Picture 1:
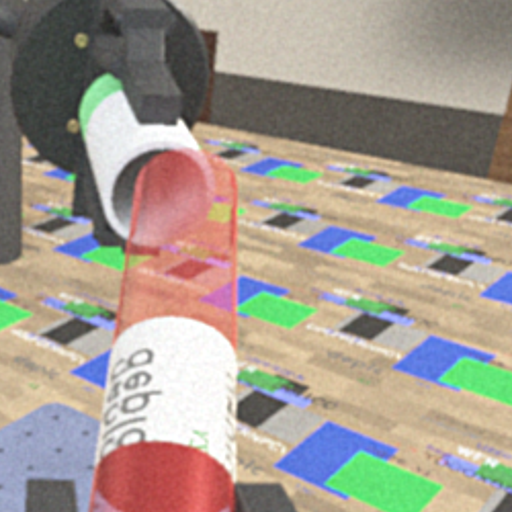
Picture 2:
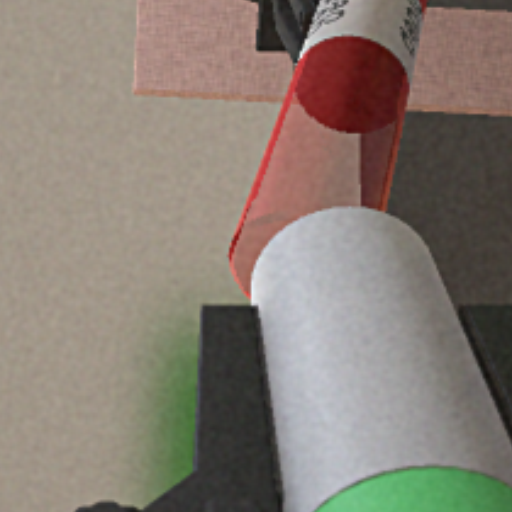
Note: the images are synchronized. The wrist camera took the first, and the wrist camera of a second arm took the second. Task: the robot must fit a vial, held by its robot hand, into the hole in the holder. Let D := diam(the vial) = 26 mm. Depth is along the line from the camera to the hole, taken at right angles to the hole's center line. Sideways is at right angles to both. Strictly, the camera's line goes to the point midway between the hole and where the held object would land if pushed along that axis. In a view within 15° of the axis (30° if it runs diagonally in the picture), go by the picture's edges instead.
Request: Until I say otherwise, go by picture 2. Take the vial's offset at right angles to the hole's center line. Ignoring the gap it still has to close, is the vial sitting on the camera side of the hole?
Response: No

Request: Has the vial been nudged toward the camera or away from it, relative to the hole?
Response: Away from it

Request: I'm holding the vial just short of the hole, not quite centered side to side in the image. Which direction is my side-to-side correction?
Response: Rightward.

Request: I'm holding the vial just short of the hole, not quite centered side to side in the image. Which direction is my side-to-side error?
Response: Leftward.

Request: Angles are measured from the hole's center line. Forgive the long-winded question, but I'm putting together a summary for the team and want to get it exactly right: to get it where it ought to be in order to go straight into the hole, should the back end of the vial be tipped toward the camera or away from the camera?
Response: Away

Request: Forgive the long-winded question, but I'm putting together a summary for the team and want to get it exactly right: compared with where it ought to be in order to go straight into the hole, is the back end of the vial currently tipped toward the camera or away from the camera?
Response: Toward

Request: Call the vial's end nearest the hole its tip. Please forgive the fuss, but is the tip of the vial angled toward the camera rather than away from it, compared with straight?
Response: No

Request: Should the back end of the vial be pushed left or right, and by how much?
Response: Left, 18°

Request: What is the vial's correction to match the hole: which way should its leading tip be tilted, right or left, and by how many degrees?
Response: Right, 18 degrees

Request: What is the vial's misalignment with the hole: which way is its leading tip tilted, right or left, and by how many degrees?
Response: Left, 18 degrees
